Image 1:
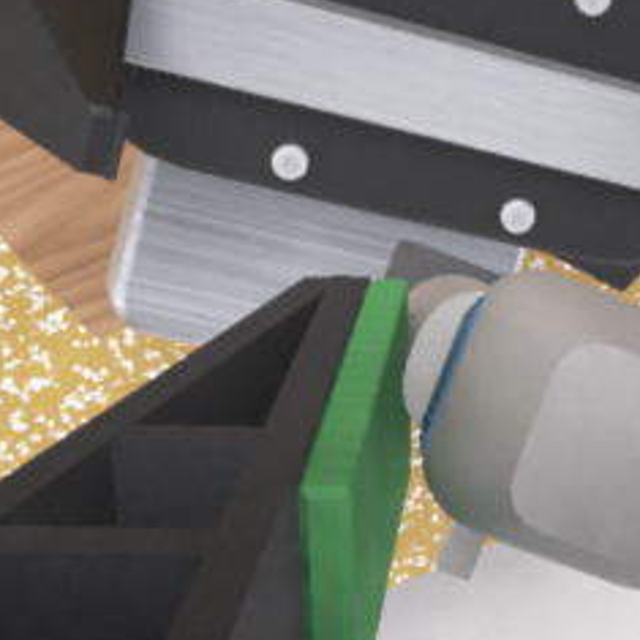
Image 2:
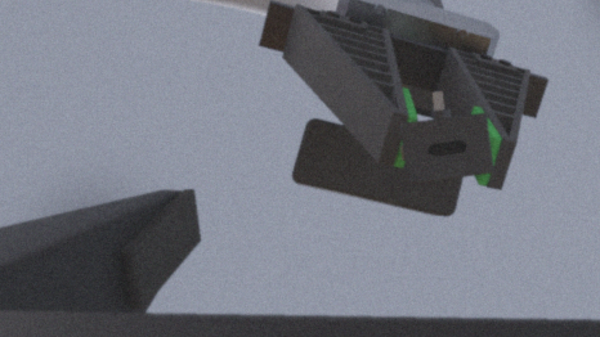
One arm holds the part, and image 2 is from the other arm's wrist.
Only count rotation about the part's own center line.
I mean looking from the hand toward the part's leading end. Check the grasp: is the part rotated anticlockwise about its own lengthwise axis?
No
